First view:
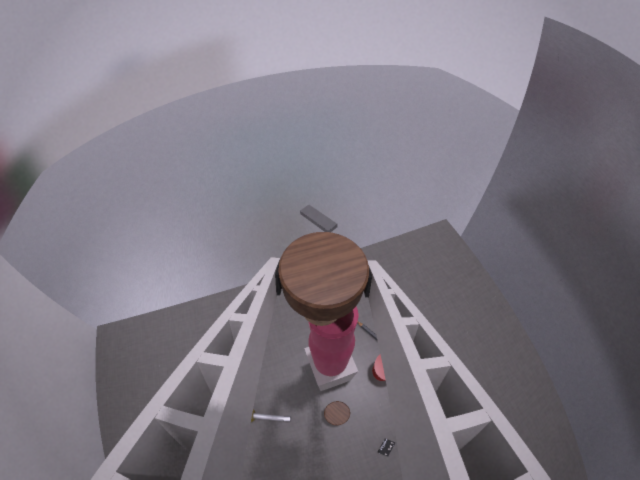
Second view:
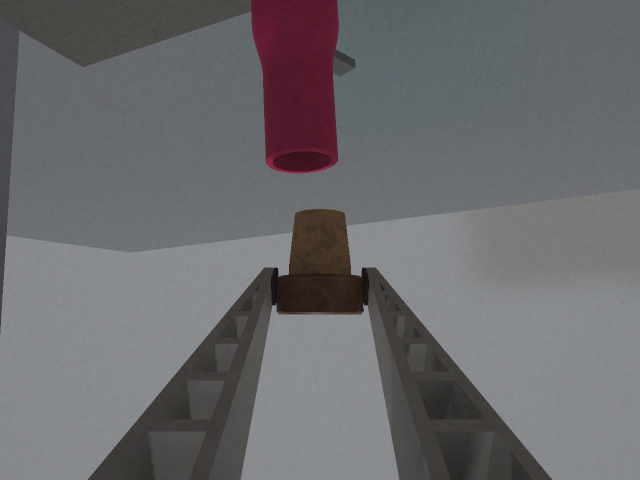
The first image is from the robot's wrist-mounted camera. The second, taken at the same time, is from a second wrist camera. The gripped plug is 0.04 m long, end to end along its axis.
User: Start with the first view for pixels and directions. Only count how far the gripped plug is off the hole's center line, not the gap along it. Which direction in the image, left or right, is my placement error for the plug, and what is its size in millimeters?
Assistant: Left, 6.5 mm
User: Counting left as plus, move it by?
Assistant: -6.5 mm
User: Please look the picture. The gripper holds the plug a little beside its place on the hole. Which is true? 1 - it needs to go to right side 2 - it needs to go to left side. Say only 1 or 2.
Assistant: 1
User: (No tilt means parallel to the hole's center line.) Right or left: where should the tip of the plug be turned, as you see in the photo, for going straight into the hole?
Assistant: right
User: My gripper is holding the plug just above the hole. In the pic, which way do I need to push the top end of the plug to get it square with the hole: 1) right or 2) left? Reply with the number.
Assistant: 2
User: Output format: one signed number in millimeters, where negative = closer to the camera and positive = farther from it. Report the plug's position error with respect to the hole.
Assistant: -5.5
